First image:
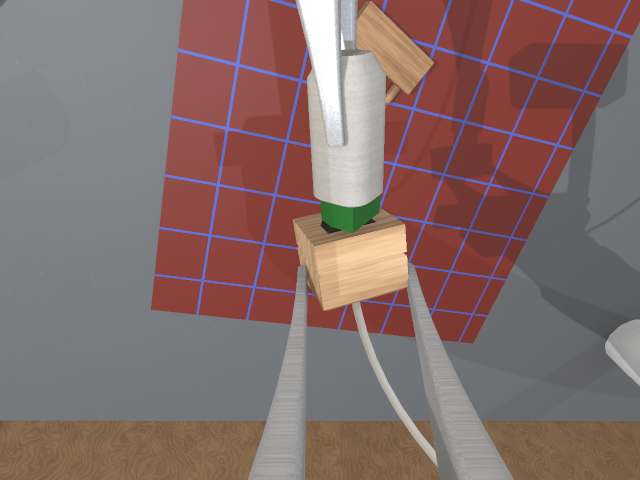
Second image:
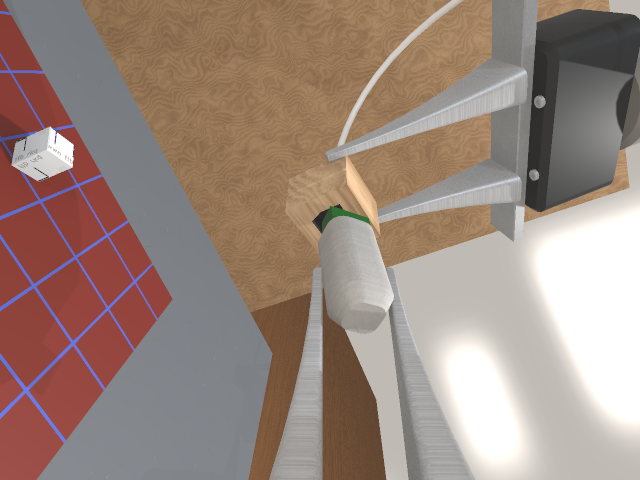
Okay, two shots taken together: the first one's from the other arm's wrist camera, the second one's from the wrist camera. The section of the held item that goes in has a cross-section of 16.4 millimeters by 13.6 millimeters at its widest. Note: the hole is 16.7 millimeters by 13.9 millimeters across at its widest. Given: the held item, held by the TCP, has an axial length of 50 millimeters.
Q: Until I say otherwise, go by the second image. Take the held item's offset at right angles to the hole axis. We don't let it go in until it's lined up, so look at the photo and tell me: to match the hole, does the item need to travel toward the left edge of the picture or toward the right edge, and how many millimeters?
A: Toward the left edge, 3.2 mm

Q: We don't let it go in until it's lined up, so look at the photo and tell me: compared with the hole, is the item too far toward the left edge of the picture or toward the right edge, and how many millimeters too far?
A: Toward the right edge, 3.2 mm

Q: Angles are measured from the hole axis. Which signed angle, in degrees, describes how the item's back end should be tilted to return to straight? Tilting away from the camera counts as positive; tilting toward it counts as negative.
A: +6.1°

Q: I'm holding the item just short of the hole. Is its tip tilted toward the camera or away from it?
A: Away from the camera.

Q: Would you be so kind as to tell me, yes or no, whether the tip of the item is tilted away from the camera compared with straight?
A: Yes

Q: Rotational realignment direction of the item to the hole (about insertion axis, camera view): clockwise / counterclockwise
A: clockwise

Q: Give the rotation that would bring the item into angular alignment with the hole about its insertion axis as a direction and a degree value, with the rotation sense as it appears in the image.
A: clockwise 36.4 deg

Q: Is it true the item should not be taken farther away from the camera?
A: No

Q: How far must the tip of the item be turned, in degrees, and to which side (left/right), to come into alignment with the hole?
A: 6.3 degrees, right

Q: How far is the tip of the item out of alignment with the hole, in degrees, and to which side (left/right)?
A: 6.3 degrees, left

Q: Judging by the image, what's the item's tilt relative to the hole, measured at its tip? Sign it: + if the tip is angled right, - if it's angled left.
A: -6.3°
